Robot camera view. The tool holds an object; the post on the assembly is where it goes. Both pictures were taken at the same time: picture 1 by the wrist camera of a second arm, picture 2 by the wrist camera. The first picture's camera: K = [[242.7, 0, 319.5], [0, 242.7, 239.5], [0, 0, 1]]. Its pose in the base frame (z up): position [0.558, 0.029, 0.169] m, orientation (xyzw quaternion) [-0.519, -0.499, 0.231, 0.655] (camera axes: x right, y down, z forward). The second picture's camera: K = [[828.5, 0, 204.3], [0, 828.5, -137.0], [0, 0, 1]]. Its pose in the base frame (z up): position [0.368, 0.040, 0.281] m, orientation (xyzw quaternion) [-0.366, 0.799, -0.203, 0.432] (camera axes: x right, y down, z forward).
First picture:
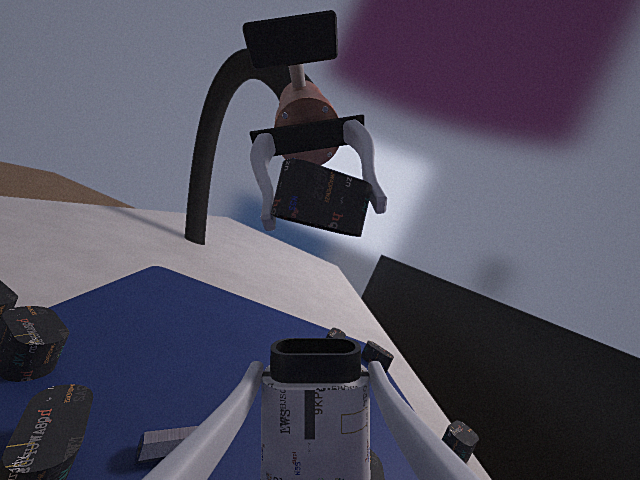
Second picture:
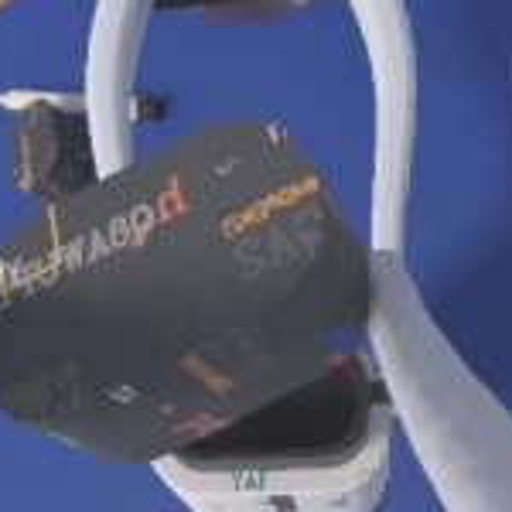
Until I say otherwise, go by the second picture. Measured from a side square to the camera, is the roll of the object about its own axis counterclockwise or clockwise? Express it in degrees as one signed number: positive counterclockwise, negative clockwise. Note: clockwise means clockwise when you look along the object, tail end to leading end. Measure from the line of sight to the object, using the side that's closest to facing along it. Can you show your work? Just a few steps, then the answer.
Across its leading end, its midline runs from [70, 397] to [362, 246]
Square to the camera, that would run from [108, 485] to [308, 182]
So it's rolled about 31° clockwise
Final answer: -31
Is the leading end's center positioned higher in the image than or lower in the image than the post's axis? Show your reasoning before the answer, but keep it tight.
Leading end at [215, 322], post at [258, 394]
Gap along the axis ≈ 59.8 mm
Pushed straight on, it lands at [256, 417]
Its miss has a component of 22.8 px down in the image
Scale that way ≈ 5.85 px/mm
Offset = 22.8 / 5.85 = 3.9 mm
Final answer: lower
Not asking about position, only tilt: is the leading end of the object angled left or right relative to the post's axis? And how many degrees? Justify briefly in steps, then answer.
Leading end at [215, 322]
20 mm back along its center line: [161, 275]
If it were straight, that would be at [195, 274]
The difference has a component of 33.9 px left
At about 7.5 px/mm, that's 33.9 / 7.5 = 4.5 mm
Its tail end leans asin(4.5 / 20) = 13° that way, so its leading end points right
Final answer: 13 deg right
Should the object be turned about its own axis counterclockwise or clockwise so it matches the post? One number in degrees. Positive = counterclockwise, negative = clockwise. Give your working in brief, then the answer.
Across its leading end, its midline runs from [70, 397] to [362, 246]
Matched to the post, that would run from [68, 341] to [378, 301]
So it's rolled about 18° counterclockwise
Final answer: -18
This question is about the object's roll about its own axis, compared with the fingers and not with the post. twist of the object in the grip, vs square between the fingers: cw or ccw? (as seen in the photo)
ccw
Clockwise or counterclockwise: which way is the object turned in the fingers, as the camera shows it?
counterclockwise
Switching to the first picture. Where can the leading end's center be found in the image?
[316, 226]
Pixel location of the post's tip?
[315, 345]
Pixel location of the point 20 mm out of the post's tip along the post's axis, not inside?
[315, 305]
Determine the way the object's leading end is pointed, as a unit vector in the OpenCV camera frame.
[-0.23, 0.97, -0.02]
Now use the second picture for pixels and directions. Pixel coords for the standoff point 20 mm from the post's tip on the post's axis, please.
[247, 367]
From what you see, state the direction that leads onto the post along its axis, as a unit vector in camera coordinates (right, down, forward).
[0.15, 0.70, 0.70]
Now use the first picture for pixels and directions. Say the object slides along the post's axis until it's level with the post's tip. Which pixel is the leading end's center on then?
[316, 342]
